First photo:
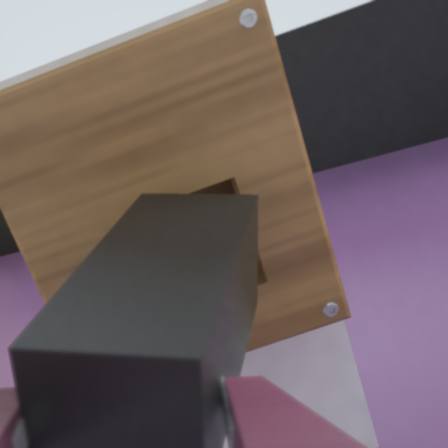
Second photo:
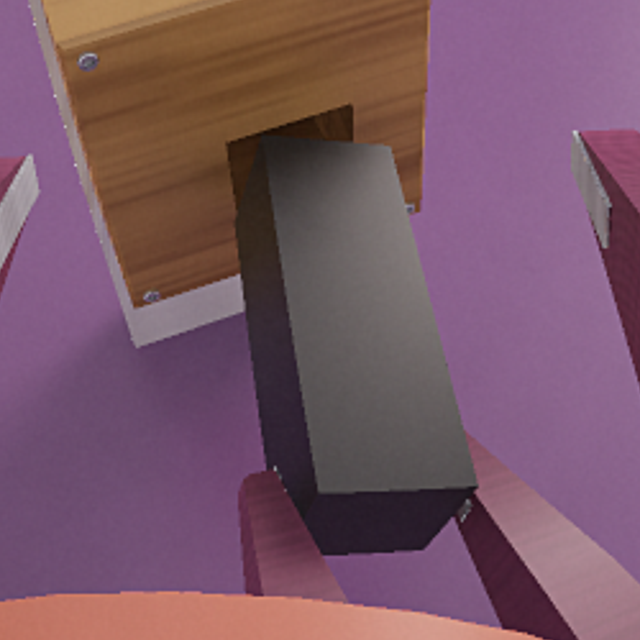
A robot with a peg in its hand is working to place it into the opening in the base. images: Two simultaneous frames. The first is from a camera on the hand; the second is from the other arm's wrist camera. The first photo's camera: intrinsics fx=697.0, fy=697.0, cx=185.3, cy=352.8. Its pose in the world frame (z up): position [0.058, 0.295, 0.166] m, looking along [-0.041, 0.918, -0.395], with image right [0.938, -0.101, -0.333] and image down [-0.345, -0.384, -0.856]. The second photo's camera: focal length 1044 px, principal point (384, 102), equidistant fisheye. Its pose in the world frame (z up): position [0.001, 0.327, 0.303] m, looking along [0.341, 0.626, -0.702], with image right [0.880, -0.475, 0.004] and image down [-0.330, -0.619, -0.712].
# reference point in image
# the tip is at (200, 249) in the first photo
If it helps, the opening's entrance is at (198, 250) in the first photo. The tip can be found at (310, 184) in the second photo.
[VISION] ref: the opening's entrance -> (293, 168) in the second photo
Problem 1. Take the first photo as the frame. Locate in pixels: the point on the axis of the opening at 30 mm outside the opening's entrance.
(204, 283)
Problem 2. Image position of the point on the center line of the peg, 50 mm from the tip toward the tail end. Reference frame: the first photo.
(160, 332)
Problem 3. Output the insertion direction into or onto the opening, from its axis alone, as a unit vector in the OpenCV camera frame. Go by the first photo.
[-0.04, -0.41, 0.91]
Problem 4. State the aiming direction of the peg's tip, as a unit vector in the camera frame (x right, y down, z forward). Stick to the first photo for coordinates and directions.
[0.19, -0.48, 0.86]
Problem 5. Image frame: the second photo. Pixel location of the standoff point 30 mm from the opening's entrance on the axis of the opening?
(341, 257)
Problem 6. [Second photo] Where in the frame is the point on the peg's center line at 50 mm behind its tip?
(343, 361)
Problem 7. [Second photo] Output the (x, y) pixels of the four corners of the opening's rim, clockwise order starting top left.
(225, 142), (352, 102), (354, 190), (239, 228)
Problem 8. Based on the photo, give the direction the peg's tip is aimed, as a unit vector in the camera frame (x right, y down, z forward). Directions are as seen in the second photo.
[-0.18, -0.69, 0.70]
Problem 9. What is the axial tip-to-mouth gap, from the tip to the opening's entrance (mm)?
8.5 mm
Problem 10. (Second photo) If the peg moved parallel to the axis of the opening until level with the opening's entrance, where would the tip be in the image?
(297, 160)
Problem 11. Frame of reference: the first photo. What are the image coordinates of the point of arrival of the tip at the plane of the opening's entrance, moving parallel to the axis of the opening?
(199, 241)
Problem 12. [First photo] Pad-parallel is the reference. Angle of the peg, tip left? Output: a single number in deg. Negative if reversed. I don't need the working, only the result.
-13
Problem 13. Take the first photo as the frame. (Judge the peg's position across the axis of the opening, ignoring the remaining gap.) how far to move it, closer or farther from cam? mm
farther, 2.3 mm
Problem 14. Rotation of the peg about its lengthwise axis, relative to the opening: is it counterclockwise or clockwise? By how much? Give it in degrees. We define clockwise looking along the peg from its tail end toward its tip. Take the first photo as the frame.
clockwise, 17 deg
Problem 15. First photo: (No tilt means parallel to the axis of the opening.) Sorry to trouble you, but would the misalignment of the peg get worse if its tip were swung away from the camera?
No
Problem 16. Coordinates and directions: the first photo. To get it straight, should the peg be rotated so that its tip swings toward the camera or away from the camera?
Away from the camera
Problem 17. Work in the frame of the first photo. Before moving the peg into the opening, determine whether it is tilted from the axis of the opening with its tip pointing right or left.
right
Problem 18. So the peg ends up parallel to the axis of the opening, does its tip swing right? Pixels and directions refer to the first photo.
no
